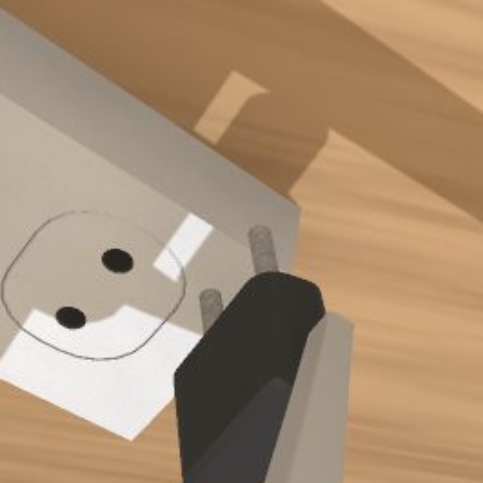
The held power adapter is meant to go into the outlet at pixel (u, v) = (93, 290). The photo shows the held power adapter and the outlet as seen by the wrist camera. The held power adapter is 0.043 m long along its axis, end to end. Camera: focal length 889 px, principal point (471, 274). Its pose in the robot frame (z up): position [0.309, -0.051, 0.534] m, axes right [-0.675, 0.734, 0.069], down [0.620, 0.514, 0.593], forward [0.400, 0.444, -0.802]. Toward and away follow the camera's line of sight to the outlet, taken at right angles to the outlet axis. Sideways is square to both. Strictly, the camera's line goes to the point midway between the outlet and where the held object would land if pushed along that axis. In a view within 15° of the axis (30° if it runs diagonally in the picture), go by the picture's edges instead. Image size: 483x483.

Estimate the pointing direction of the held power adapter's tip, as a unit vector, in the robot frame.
[0.01, -0.29, -0.96]

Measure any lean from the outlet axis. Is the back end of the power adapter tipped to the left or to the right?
right

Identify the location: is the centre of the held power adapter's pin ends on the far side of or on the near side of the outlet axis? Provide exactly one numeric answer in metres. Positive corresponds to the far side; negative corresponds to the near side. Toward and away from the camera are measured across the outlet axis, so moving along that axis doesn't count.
-0.021

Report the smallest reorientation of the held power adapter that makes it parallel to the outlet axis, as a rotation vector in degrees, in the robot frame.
[17, 0, 0]

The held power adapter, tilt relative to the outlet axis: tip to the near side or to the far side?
near side

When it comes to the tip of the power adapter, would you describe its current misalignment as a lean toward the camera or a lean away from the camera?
Toward

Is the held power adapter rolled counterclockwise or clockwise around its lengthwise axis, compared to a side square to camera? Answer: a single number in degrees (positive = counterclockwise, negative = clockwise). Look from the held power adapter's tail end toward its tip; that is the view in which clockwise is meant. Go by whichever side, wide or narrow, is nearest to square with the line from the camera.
-36

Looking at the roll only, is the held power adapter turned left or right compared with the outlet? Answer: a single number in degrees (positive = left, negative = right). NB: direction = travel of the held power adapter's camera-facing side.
4

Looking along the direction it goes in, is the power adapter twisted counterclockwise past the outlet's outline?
Yes.
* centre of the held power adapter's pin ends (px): (233, 263)
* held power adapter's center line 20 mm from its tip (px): (246, 340)
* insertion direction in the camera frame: [-0.07, -0.59, 0.80]
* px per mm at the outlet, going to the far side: 3.7
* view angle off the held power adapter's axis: 46°
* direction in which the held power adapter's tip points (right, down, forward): [-0.29, -0.71, 0.64]
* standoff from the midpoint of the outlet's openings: 0.004 m
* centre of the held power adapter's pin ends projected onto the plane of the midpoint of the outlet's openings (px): (237, 250)
